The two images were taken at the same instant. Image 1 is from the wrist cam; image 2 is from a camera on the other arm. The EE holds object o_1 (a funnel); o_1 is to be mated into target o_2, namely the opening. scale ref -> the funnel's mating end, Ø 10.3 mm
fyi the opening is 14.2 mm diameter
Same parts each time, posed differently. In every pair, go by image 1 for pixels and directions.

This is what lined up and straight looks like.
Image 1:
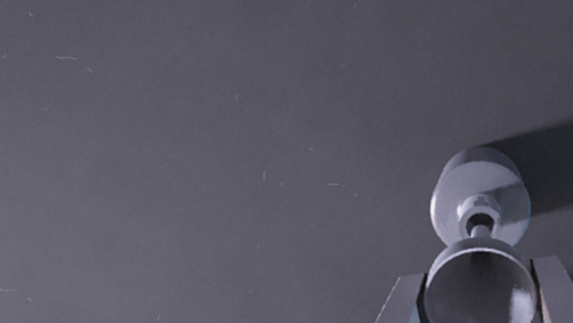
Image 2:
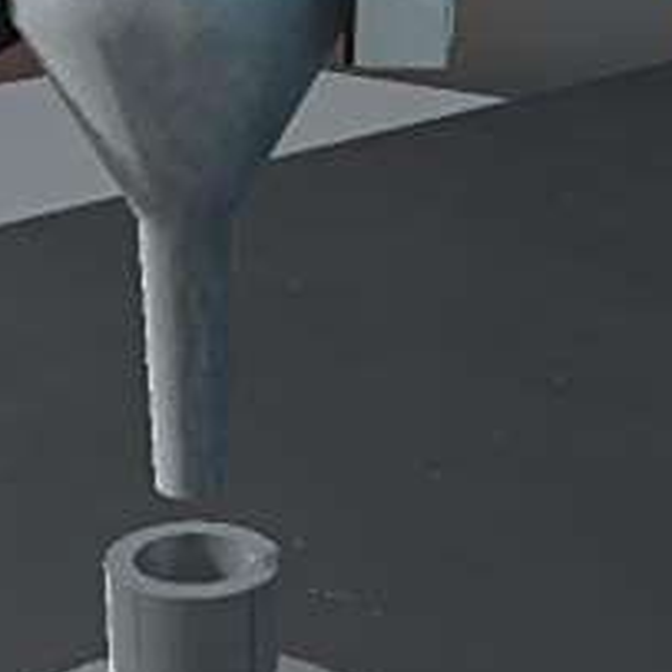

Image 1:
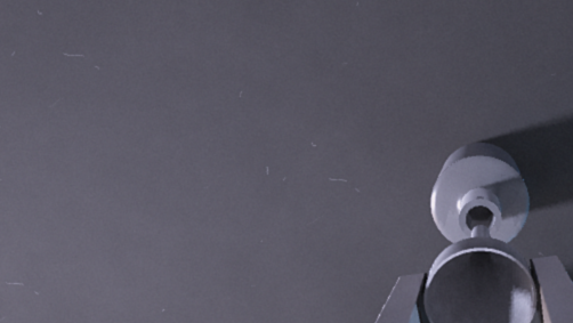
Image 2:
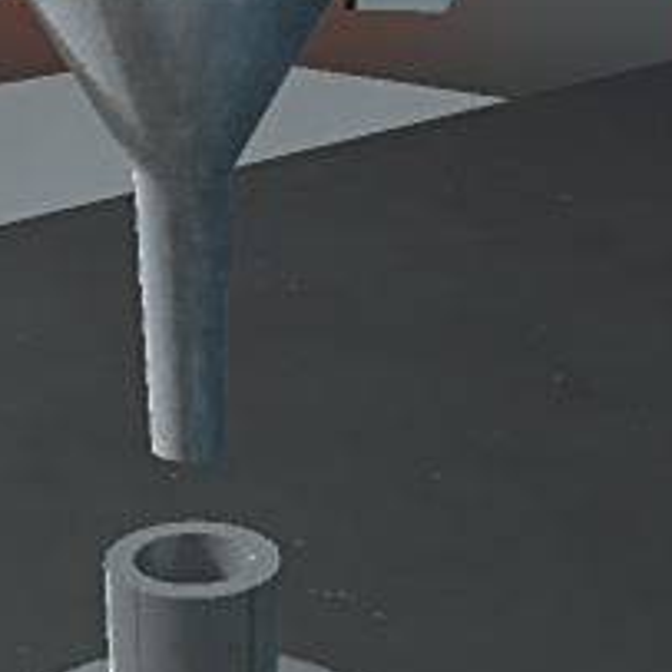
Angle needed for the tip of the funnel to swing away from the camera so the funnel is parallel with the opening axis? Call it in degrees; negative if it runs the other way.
0

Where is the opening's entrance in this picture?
[480, 219]

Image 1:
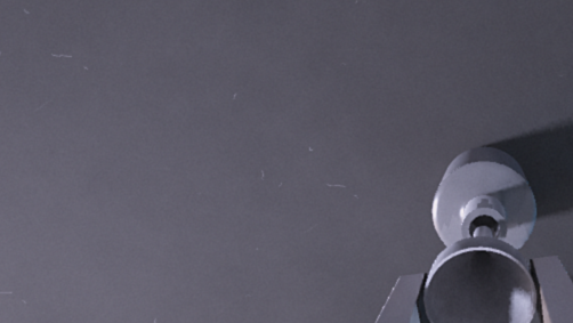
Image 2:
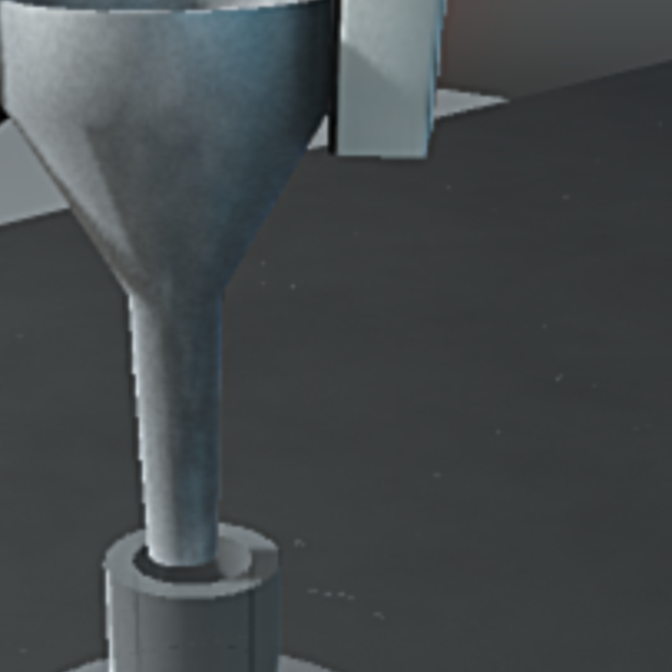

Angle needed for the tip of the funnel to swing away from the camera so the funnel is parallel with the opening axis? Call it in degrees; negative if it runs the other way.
0

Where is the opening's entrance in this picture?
[484, 229]

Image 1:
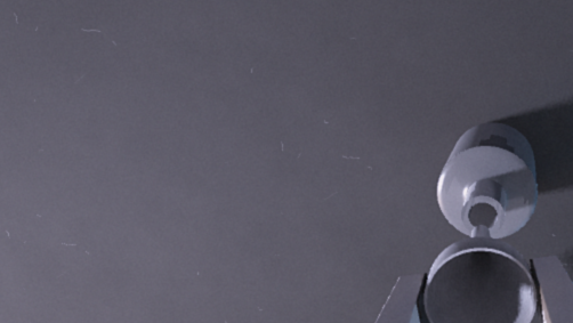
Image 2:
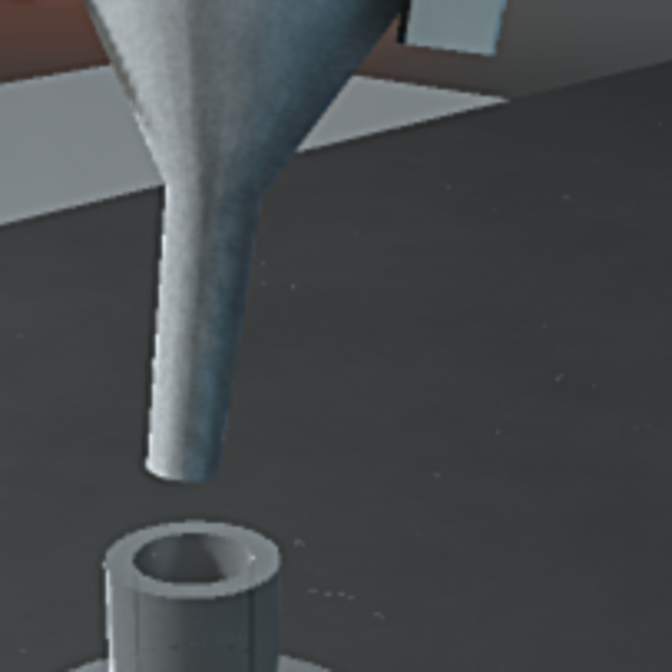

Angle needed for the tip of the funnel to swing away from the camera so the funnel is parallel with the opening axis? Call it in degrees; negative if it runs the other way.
-9

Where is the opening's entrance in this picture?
[482, 216]

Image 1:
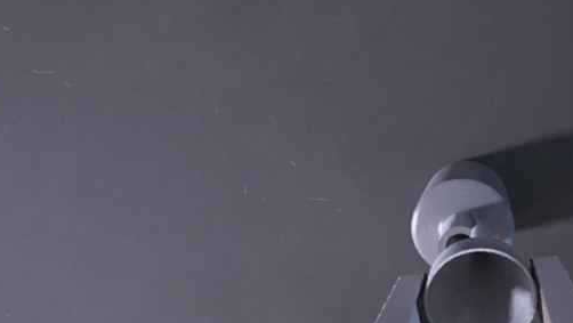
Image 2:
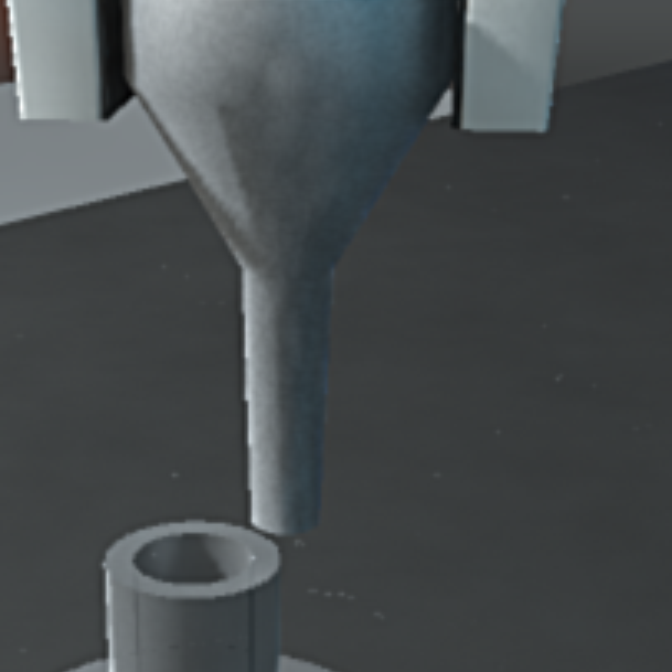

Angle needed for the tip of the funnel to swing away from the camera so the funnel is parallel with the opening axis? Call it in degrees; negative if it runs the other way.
+1

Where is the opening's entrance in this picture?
[460, 247]
